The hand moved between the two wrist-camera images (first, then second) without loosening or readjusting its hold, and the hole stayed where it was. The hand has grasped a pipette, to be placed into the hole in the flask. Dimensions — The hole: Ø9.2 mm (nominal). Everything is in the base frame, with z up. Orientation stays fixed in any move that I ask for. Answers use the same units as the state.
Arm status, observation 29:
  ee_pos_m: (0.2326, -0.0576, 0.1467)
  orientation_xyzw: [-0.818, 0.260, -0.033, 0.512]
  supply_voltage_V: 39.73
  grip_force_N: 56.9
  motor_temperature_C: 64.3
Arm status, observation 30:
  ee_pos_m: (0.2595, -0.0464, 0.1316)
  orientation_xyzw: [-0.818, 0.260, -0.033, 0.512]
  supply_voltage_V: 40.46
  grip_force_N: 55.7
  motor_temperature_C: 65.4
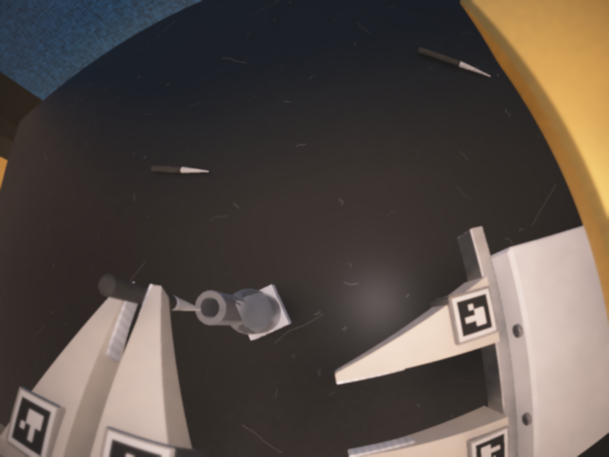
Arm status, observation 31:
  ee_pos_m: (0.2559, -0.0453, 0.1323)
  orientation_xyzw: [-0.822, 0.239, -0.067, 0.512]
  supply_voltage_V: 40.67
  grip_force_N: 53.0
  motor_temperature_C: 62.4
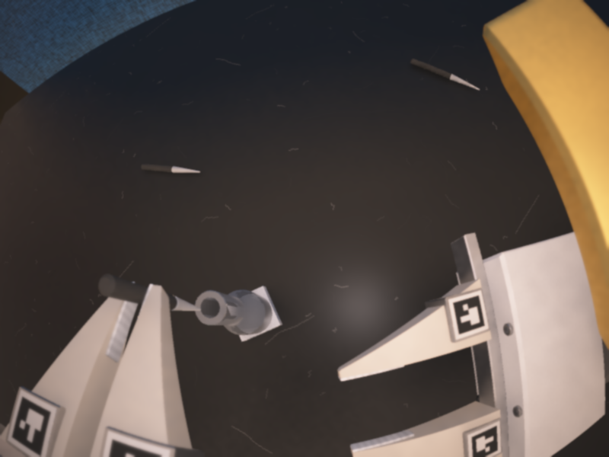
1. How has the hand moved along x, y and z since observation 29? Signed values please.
(0.0233, 0.0123, -0.0144)
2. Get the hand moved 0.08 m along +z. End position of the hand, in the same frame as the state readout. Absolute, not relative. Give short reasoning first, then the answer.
Now at (0.2559, -0.0453, 0.1323)
Move by (0.0000, 0.0000, 0.0800)
x: 0.2559 + 0.0000 = 0.2559
y: -0.0453 + 0.0000 = -0.0453
z: 0.1323 + 0.0800 = 0.2123
=> (0.2559, -0.0453, 0.2123)
